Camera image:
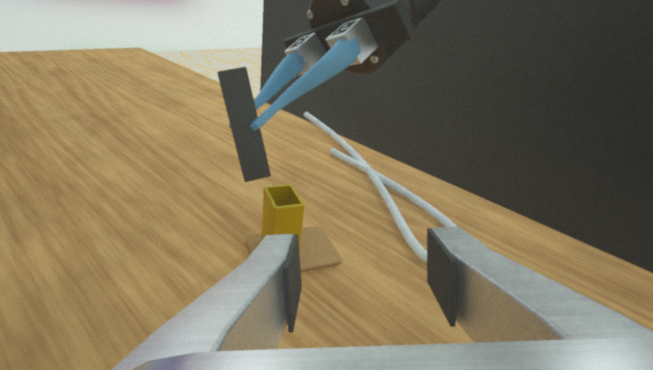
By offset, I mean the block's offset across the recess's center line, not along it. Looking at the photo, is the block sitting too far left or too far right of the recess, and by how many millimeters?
Too far left, 16.3 mm

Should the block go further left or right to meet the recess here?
right

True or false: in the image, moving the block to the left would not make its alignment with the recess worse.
False

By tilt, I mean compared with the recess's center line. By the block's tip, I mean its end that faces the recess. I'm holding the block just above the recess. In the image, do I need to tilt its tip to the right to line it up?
No

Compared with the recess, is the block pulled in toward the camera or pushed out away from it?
Pulled in

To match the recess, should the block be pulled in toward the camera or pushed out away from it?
Pushed out

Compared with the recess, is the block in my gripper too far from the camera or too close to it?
It's too close to the camera.

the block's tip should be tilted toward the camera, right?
no
